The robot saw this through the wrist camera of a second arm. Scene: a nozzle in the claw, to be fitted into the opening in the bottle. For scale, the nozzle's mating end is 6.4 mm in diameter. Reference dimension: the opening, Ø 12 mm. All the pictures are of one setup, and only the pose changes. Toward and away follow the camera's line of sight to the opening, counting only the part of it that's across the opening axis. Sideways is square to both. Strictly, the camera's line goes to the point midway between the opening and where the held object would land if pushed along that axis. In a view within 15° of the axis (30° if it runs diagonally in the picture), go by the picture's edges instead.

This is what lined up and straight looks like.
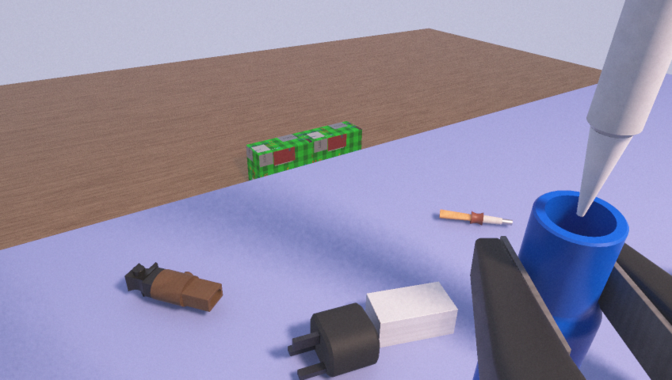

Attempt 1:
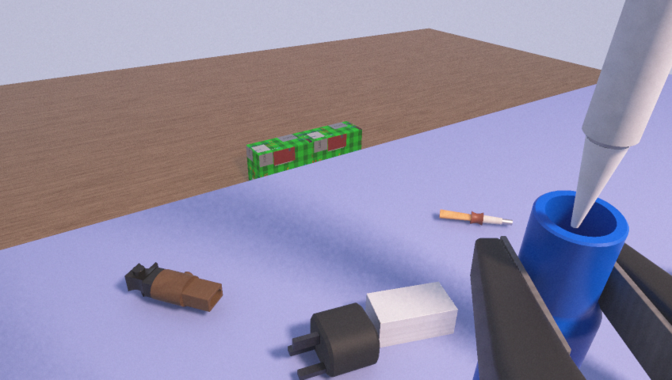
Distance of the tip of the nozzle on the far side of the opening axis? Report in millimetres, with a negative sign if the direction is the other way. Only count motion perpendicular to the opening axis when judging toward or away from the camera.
-3.9
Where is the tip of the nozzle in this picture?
(574, 225)

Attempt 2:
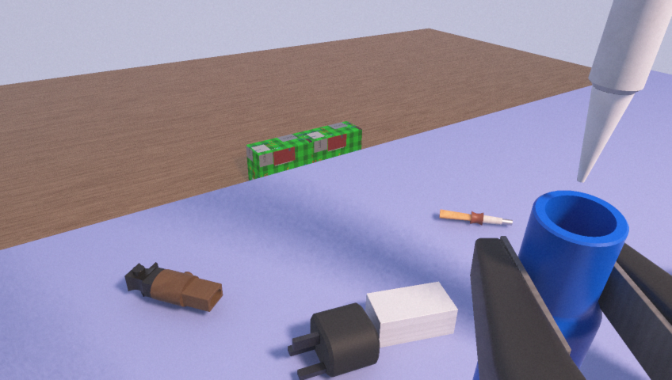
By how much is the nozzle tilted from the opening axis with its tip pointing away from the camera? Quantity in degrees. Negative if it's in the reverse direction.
-5.1
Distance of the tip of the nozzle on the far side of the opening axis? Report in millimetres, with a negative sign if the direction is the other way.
3.4
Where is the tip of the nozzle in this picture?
(580, 180)
